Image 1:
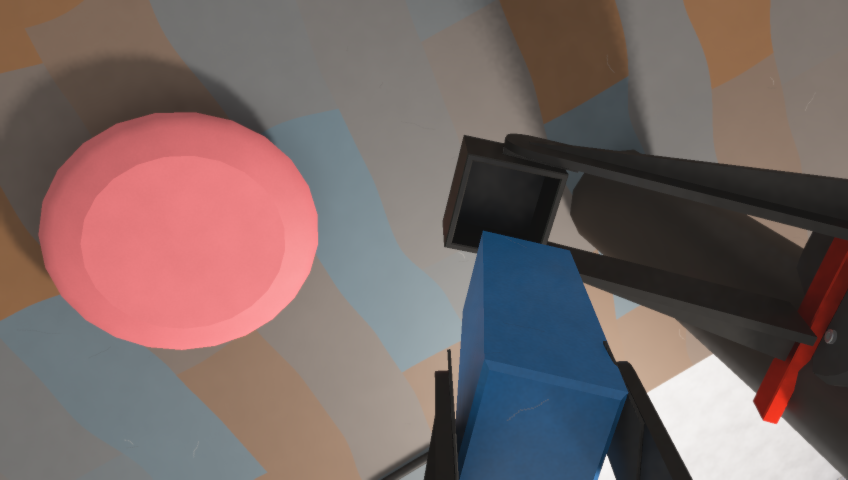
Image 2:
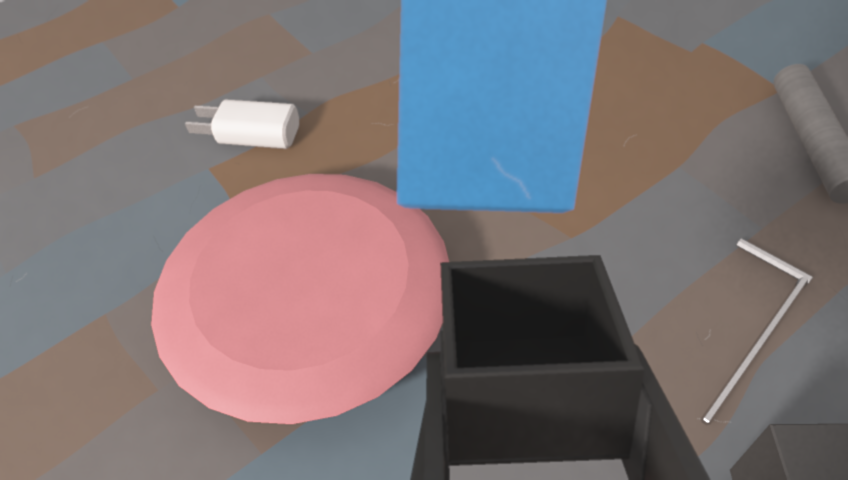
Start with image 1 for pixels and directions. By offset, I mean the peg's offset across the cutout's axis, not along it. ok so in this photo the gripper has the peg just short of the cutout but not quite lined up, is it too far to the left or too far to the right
too far to the left

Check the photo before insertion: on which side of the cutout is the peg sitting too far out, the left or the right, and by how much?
The left, 3 mm

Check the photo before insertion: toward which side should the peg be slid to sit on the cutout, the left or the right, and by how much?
The right, 3 mm

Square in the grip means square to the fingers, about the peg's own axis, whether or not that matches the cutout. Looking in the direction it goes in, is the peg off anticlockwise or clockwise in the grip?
clockwise

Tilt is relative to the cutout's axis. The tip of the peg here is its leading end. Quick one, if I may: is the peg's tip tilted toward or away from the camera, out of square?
Away

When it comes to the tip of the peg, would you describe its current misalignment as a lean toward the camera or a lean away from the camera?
Away

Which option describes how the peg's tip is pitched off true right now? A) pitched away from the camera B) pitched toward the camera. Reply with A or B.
A

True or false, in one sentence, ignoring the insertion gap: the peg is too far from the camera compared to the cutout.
True, it is too far from the camera.

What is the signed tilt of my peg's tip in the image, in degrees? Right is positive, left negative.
2°

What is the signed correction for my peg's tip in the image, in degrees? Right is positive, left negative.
-2°
